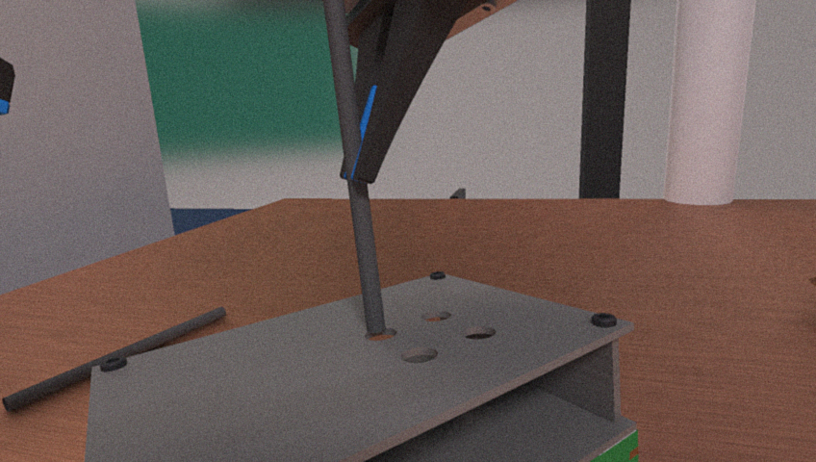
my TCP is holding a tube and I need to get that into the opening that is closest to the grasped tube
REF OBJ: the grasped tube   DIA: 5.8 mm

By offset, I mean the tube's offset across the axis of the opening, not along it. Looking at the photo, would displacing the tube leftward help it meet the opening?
No
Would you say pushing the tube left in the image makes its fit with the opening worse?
Yes
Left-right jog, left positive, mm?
-1.2 mm
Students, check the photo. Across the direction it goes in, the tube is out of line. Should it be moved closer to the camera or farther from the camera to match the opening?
Closer
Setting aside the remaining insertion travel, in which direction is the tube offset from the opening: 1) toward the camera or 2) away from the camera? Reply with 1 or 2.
2
